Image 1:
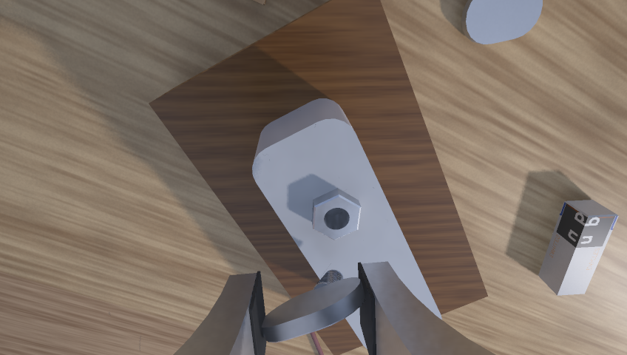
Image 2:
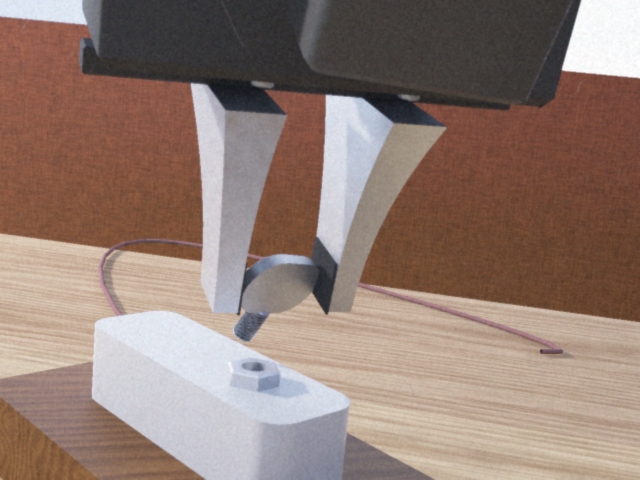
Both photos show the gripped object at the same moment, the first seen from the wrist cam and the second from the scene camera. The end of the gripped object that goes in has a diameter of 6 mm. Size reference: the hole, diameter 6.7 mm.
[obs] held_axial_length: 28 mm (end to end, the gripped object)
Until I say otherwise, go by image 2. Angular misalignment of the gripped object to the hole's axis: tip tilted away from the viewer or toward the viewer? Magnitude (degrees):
Away, 16°
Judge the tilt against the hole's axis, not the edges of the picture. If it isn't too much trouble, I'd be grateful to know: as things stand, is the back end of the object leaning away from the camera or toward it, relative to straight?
Toward
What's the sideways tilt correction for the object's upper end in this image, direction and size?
Left, 27°
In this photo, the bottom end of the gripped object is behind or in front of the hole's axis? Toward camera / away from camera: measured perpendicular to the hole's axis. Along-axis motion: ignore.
Behind
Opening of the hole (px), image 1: (336, 218)
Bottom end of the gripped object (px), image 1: (334, 279)
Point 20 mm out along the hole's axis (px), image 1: (348, 271)
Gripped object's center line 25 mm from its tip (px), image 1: (302, 321)
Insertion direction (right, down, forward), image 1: [-0.06, -0.43, 0.90]
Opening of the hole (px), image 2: (254, 366)
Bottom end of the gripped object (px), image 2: (241, 334)
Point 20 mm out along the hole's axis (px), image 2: (260, 289)
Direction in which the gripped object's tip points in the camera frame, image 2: [-0.54, 0.75, 0.39]
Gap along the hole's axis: 0.20 cm
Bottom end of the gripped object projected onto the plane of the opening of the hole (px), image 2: (241, 341)
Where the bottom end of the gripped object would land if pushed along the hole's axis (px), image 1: (333, 274)
